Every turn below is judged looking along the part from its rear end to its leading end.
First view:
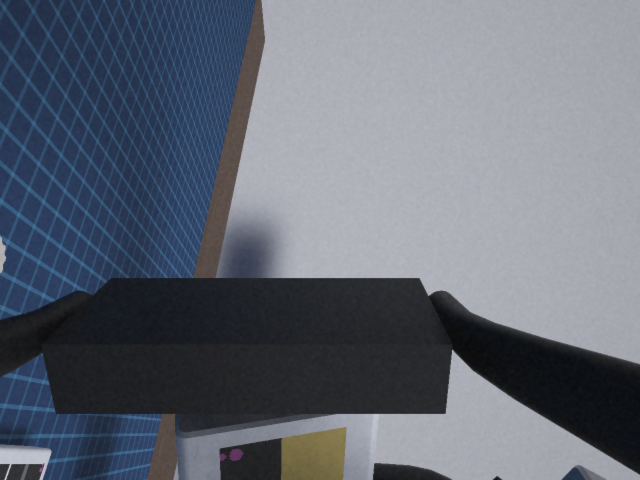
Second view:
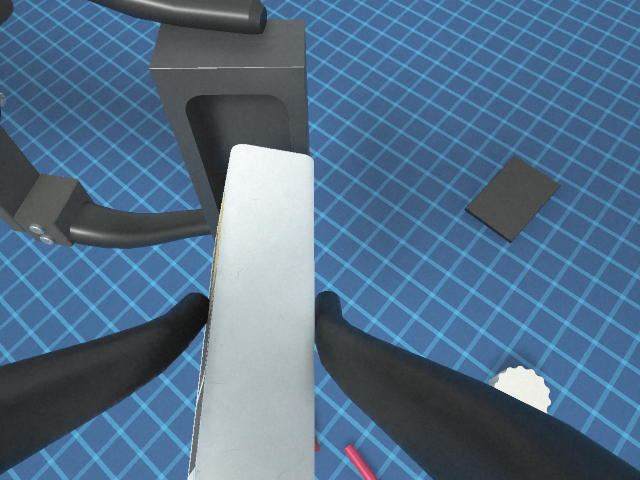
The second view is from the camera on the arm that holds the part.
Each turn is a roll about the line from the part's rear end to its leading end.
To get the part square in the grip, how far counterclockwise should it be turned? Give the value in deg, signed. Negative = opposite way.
16
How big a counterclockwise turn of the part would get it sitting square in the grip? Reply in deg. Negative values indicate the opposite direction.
16
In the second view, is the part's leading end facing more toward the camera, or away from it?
away
